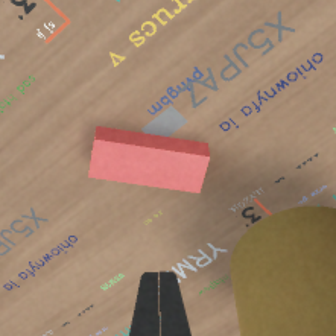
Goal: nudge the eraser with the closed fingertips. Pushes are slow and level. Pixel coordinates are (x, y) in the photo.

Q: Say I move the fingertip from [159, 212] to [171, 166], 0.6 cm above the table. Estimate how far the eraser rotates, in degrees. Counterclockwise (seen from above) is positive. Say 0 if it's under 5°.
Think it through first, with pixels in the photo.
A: In the photo, it goes mostly up.
The center of mass is at [148, 160].
The push's line passes right of the center of mass.
Pushing up, right of the center of mass, turns it counterclockwise.
Answer: 20
